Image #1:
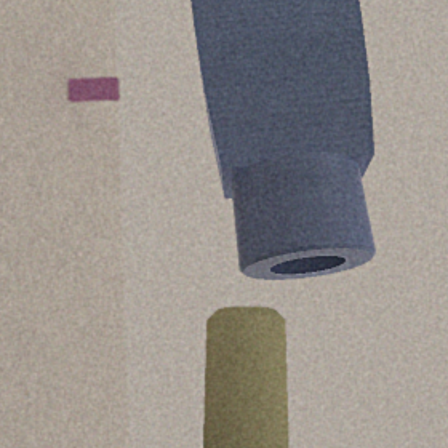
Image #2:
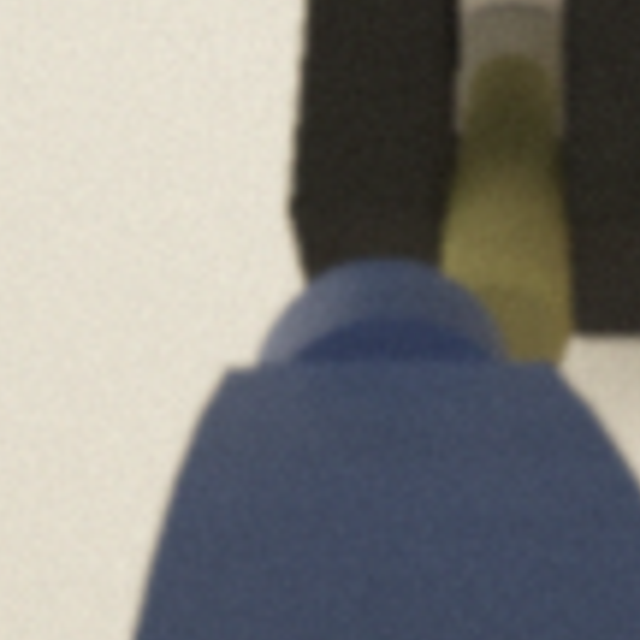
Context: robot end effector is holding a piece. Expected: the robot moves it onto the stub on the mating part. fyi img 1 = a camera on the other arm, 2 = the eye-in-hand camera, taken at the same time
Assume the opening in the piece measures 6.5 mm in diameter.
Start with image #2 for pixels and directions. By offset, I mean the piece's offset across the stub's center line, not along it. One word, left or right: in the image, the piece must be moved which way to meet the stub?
right

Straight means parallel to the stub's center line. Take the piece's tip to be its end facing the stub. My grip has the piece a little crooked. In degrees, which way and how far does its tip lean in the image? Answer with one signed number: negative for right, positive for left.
6°

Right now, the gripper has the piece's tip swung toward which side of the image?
Left

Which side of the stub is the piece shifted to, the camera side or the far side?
The far side, 1.9 mm.
